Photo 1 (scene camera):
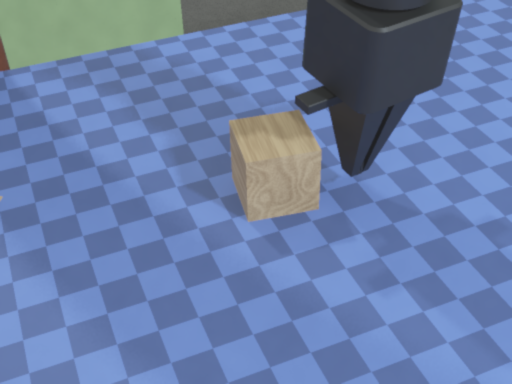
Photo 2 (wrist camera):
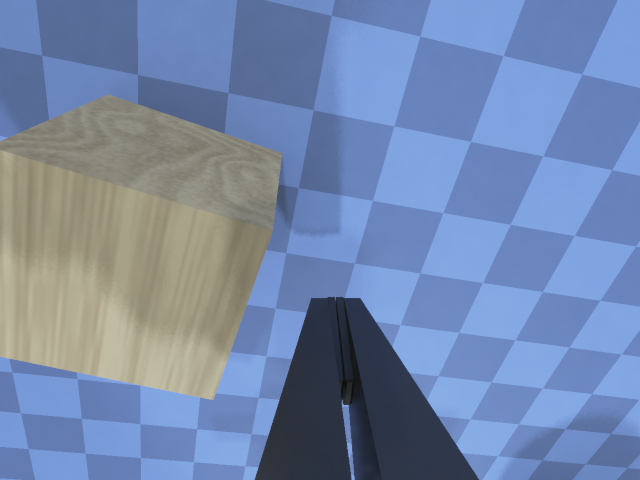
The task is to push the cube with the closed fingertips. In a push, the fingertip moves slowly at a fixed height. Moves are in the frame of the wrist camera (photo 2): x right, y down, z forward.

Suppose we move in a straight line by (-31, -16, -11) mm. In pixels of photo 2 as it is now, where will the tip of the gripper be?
(215, 251)

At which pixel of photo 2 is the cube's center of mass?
(158, 239)

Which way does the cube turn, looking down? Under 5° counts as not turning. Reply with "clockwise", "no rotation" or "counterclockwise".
no rotation

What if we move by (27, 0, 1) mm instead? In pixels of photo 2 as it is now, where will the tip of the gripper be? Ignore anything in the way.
(431, 307)
